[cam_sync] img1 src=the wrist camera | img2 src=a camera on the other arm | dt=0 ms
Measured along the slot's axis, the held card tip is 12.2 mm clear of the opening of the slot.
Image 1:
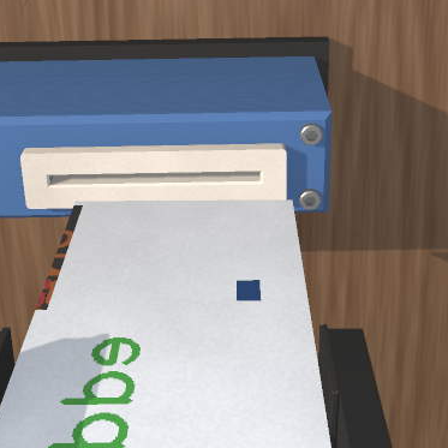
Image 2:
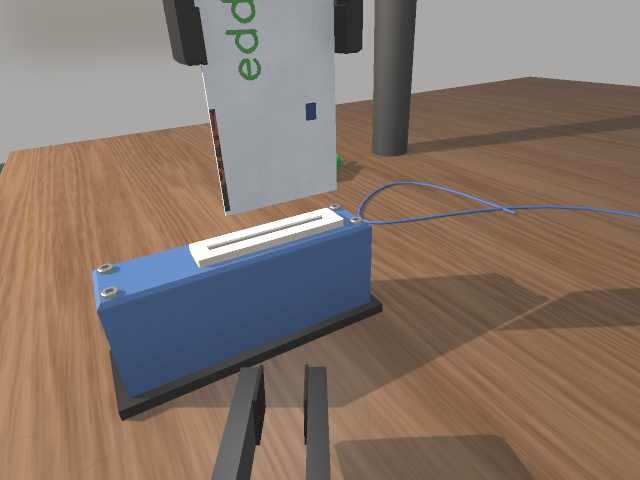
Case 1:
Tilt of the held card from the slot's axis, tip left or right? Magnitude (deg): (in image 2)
0°

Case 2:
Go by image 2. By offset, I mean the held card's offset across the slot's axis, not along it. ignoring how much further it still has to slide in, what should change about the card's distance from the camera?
make it closer

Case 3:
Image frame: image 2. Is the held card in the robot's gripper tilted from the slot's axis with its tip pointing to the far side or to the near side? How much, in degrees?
0°

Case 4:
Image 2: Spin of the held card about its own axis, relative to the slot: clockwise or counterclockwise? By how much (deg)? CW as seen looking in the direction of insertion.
1° clockwise
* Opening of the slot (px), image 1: [154, 179]
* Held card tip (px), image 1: [184, 201]
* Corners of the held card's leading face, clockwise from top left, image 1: [81, 200], [286, 199], [286, 202], [81, 203]
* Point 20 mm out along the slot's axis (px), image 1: [147, 218]
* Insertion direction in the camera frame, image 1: [-0.01, -0.36, 0.93]
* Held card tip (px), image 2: [284, 202]
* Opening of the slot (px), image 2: [269, 231]
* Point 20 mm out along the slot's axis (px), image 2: [265, 189]
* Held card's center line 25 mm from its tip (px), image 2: [279, 146]
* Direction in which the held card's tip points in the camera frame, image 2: [0.04, 0.88, 0.48]
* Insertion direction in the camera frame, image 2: [0.04, 0.88, 0.48]
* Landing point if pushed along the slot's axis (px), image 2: [286, 226]
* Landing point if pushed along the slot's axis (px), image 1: [186, 178]
